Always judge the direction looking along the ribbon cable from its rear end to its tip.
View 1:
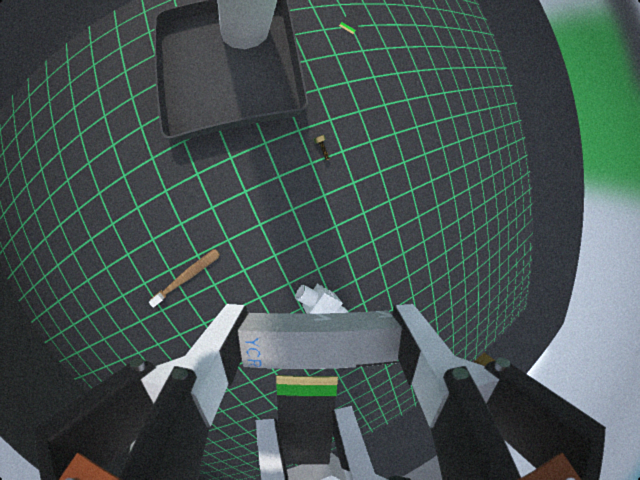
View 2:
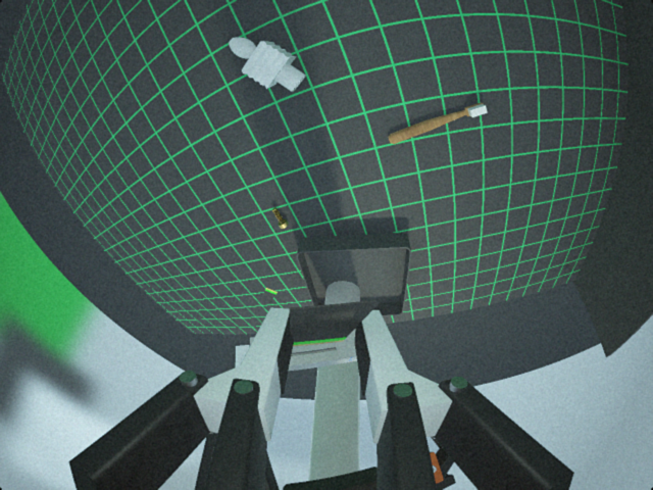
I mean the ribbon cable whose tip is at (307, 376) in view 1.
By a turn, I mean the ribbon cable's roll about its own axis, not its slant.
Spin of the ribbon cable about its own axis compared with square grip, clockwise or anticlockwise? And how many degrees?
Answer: Anticlockwise, 9°
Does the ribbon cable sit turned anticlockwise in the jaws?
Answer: Yes
